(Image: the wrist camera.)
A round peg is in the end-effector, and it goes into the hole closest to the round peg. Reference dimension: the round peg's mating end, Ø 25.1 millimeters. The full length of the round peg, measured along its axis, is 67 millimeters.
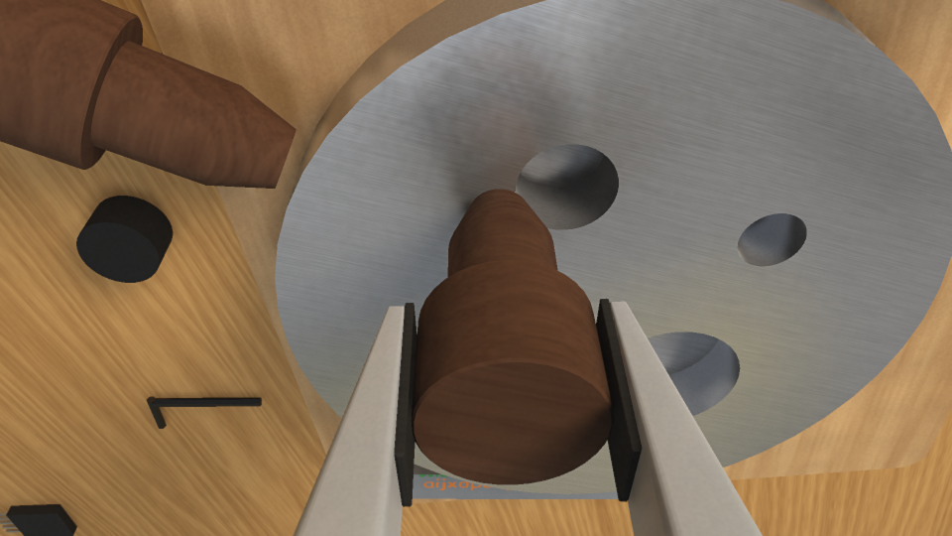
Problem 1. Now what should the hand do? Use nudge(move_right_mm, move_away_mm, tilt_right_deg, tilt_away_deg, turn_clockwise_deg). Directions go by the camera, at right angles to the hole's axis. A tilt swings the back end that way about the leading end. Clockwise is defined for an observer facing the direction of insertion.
nudge(17.7, -4.4, 0, 1, 0)
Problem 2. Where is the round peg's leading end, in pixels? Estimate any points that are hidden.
(498, 214)
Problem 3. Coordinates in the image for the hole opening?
(567, 189)
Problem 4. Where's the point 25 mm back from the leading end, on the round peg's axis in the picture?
(502, 279)
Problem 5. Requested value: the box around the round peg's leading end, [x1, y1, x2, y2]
[468, 189, 529, 237]
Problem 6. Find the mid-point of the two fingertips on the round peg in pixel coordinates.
(506, 328)
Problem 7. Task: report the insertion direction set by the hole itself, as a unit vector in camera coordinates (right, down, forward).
[-0.02, -0.65, 0.76]
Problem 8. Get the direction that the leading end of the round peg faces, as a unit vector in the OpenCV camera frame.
[-0.01, -0.65, 0.76]
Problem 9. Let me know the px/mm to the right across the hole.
4.1
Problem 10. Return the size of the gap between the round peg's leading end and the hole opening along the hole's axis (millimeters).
0.2
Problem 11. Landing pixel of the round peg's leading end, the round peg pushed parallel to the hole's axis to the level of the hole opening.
(498, 213)
